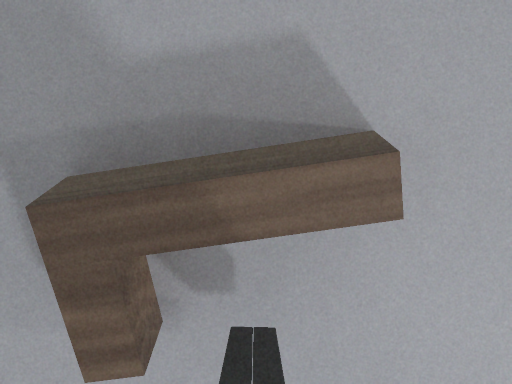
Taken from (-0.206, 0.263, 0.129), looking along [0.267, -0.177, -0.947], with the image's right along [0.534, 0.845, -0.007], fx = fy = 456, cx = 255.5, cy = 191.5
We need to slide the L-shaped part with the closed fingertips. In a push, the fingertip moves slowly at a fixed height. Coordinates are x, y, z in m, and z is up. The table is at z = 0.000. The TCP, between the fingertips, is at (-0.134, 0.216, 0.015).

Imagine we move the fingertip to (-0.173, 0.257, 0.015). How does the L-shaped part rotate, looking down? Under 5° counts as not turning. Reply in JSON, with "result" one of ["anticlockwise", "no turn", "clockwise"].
{"result": "anticlockwise"}
